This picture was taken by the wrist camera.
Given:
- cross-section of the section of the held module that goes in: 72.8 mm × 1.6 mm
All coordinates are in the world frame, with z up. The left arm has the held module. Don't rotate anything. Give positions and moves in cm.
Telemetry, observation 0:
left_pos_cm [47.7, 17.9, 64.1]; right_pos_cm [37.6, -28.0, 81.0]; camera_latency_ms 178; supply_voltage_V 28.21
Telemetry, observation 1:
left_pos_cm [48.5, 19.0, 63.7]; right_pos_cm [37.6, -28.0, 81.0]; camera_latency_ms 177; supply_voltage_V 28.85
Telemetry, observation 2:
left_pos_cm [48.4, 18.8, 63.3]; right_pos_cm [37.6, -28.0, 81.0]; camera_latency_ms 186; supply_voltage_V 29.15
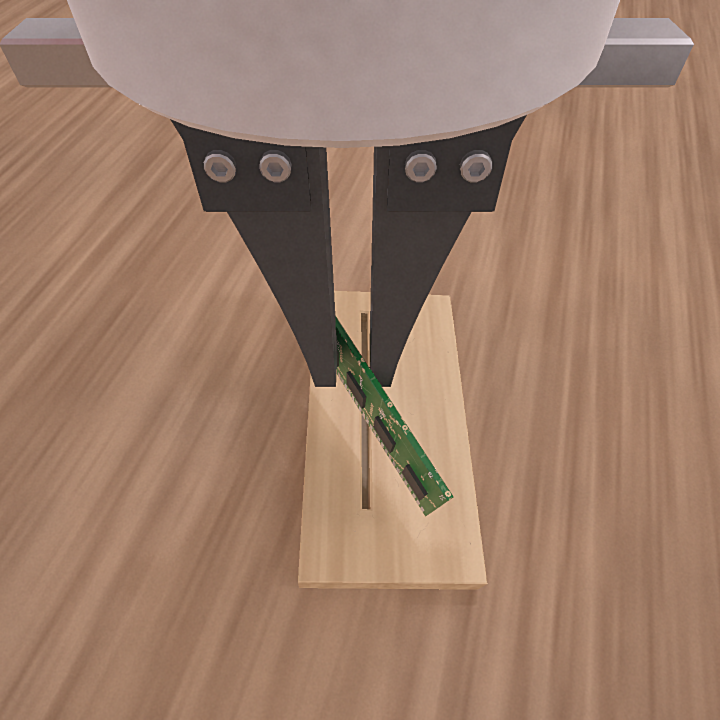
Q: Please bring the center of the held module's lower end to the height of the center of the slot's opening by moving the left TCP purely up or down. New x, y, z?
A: [48.4, 18.8, 61.4]
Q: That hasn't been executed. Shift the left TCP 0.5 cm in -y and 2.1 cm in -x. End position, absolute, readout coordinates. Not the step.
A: [46.3, 18.3, 63.3]
